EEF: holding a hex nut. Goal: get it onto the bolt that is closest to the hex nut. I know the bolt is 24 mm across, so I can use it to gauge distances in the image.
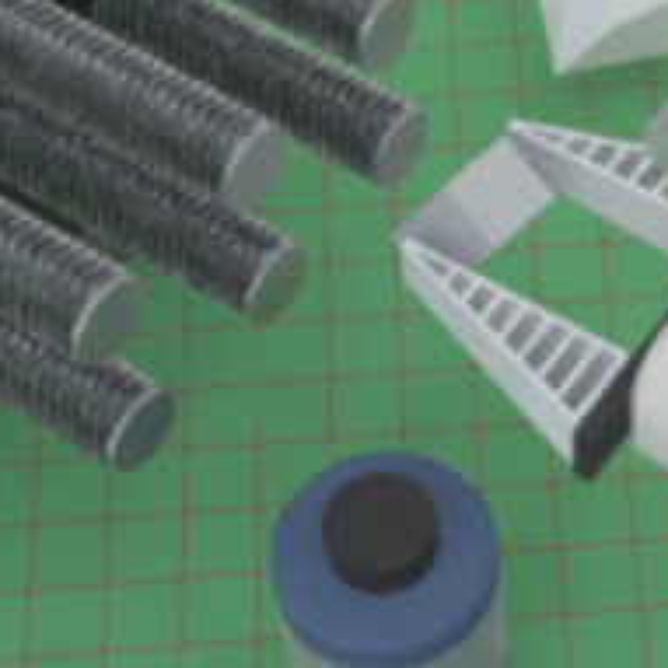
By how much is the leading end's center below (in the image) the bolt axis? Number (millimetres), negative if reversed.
2.5
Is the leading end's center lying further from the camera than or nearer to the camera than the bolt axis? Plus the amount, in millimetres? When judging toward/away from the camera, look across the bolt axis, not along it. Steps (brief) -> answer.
Leading end at (448, 184), bolt at (403, 149)
Gap along the axis ≈ 13.6 mm
Pushed straight on, it lands at (406, 161)
Its miss has a component of 7.6 px further from the camera
Scale that way ≈ 1.62 px/mm
Offset = 7.6 / 1.62 = 4.7 mm
Answer: further, 4.7 mm
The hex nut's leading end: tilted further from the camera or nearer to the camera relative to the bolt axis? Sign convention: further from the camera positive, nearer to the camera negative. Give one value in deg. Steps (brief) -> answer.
If it were straight, the hex nut would be seen about 67° from end-on
It's seen about 89° from end-on
Its tail end leans 89 - 67 = 22° further from the camera, so its leading end points nearer to the camera
Answer: -22
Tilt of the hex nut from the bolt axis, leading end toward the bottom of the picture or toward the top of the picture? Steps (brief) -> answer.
Leading end at (448, 184)
20 mm back along its center line: (499, 242)
If it were straight, that would be at (512, 218)
The difference has a component of 28.0 px toward the bottom of the picture
At about 3.89 px/mm, that's 28.0 / 3.89 = 7.2 mm
Its tail end leans asin(7.2 / 20) = 21° that way, so its leading end points toward the top of the picture
Answer: up
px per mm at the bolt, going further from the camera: 1.6
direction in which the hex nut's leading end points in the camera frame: [-0.65, -0.76, -0.07]
